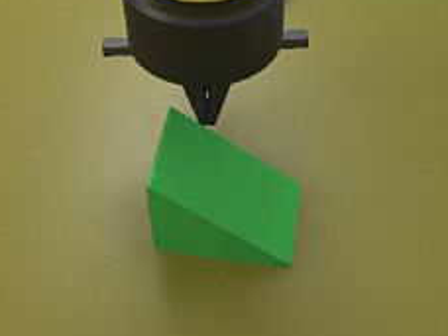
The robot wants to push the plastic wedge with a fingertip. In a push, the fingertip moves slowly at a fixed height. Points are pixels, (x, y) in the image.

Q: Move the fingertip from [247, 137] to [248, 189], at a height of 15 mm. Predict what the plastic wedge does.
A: It slides, and turns clockwise by about 20° (seen from above).
